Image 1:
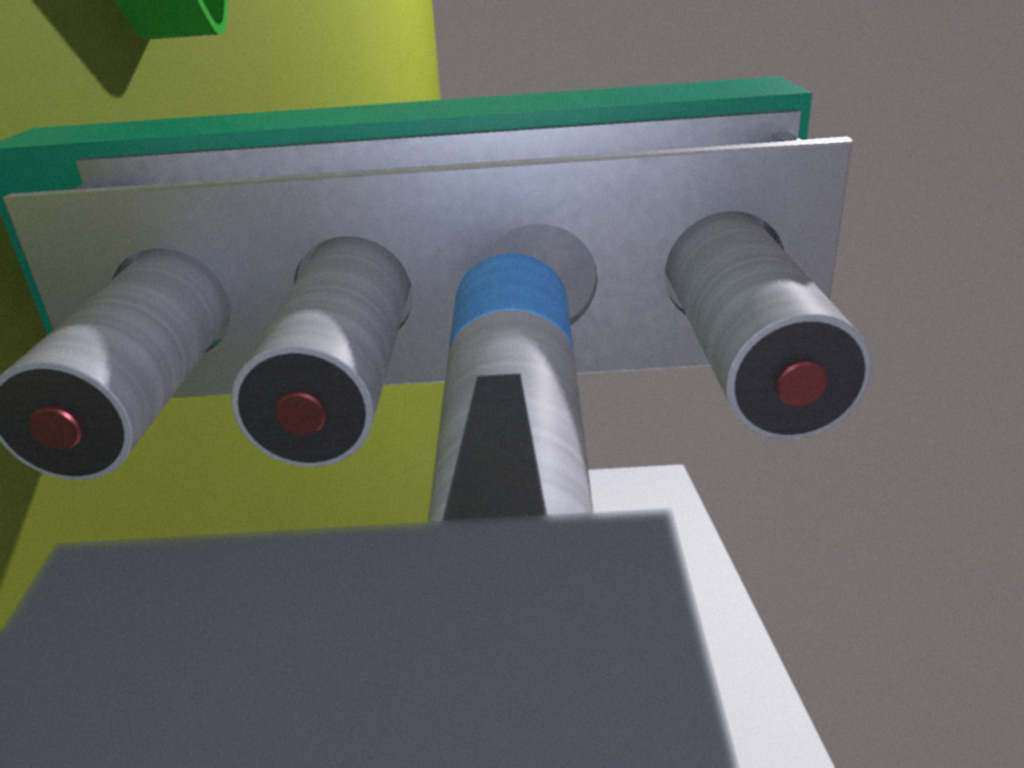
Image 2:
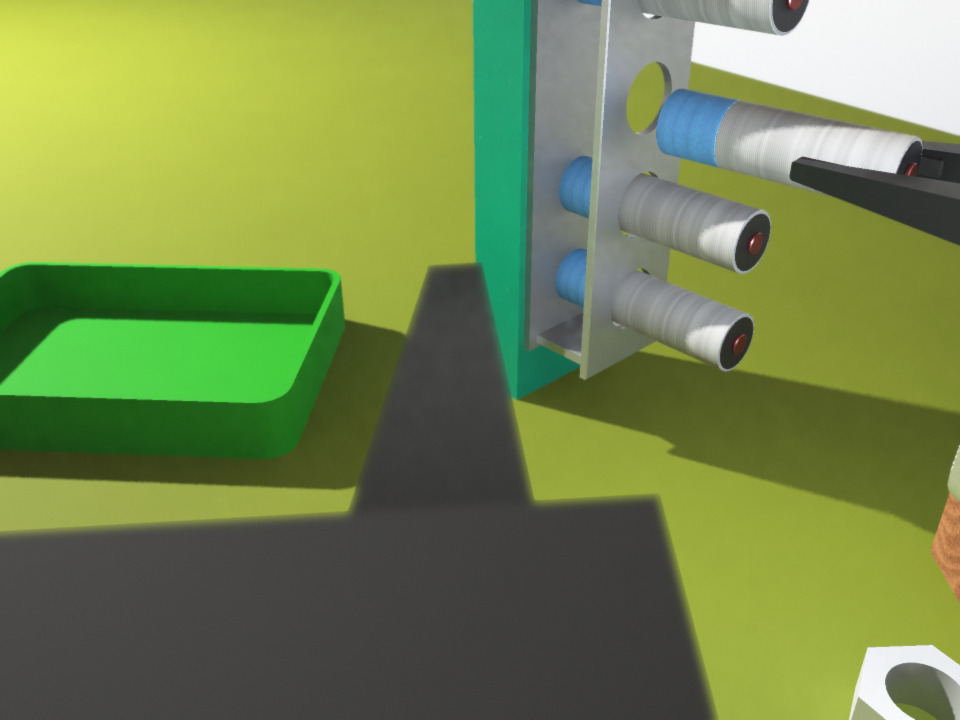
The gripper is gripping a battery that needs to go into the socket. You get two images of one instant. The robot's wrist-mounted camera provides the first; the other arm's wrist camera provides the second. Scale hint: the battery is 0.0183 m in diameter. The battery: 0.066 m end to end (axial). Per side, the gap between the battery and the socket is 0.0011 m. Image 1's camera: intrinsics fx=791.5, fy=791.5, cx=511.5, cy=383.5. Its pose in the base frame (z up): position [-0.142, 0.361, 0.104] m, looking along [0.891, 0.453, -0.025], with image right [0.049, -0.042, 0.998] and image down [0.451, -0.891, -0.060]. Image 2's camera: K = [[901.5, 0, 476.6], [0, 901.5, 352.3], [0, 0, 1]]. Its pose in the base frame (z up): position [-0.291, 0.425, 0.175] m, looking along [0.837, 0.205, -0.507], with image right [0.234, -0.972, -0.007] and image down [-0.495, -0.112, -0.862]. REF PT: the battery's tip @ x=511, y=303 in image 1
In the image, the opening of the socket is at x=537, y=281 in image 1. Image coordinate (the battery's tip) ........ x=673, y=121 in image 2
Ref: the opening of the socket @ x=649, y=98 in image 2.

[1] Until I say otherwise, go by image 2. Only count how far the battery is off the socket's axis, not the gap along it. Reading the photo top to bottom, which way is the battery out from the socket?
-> Toward the bottom
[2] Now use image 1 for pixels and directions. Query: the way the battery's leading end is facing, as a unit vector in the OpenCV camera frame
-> [0.00, -0.56, 0.83]
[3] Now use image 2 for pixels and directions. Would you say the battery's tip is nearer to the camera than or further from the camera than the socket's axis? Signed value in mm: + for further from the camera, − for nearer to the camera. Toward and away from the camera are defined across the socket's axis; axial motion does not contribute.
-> 2
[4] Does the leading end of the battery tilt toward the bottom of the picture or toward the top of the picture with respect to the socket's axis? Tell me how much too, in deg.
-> Down, 1 degree
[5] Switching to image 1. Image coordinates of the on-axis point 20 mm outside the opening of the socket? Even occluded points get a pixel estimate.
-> x=542, y=331
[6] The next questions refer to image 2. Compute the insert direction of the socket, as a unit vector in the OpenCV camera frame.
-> [-0.67, -0.37, 0.64]
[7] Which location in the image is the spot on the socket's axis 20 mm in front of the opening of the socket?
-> x=708, y=112
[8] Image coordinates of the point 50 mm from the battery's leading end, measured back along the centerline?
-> x=846, y=161
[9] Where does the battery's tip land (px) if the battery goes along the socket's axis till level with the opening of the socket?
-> x=648, y=115
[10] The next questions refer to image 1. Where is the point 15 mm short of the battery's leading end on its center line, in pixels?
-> x=511, y=352
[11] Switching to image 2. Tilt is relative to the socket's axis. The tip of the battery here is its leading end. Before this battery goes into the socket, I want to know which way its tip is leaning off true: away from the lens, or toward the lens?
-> Toward the lens
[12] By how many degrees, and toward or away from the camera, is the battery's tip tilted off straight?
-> 5 degrees, toward the camera.
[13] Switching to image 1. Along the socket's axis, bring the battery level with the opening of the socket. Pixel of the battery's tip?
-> x=510, y=283
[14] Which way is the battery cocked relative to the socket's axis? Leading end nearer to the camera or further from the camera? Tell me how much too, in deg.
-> Nearer, 5 degrees
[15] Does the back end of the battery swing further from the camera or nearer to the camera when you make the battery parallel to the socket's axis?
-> Nearer
